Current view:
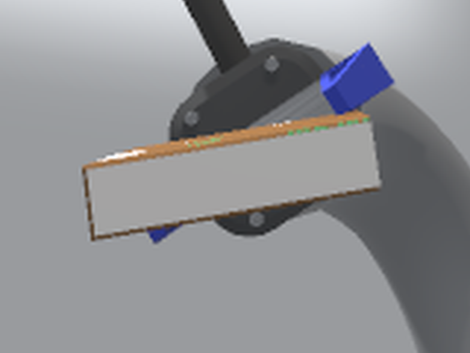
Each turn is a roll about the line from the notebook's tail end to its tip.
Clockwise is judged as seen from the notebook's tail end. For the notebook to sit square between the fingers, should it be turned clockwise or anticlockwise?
Clockwise
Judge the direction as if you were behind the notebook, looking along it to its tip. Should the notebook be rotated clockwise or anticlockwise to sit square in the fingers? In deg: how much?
Clockwise, 24°
